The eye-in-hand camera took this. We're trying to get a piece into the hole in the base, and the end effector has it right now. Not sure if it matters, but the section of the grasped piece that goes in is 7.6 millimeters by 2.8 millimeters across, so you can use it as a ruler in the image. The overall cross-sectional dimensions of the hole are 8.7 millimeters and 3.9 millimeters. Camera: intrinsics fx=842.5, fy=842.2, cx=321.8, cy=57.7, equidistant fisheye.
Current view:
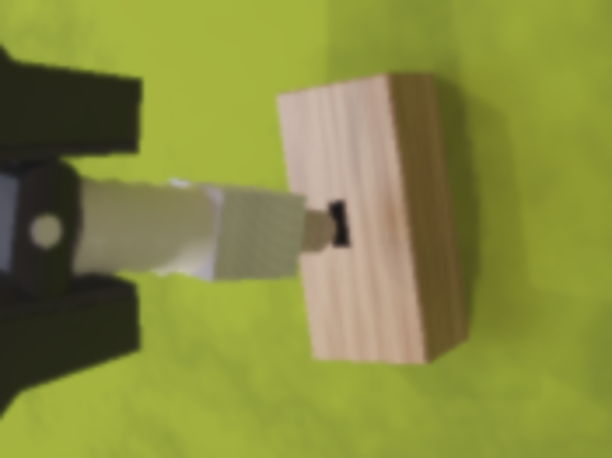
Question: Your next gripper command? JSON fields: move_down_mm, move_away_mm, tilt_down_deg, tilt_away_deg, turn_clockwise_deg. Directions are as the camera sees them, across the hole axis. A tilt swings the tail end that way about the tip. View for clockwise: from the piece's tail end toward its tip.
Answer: {"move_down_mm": -0.9, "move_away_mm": 3.0, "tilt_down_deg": 10, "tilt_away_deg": 0, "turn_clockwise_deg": -11}
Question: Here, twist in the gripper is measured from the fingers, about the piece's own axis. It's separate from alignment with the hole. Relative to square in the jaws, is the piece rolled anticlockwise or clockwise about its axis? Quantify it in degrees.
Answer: 0 degrees
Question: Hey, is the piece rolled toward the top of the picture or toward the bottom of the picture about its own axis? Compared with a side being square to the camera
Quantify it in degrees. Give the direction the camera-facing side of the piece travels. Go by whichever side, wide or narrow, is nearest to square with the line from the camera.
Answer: 9 degrees down
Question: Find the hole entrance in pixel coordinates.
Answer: (338, 224)
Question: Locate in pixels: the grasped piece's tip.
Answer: (332, 231)
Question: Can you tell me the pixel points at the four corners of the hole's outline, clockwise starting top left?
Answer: (327, 202), (343, 201), (350, 246), (333, 247)
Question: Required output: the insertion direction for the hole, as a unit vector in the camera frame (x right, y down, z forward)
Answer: [0.60, -0.01, 0.80]
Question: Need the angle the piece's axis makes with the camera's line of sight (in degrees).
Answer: 39
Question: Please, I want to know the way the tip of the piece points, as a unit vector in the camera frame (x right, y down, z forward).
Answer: [0.64, 0.16, 0.75]
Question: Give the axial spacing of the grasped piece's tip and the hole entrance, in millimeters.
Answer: 6.3
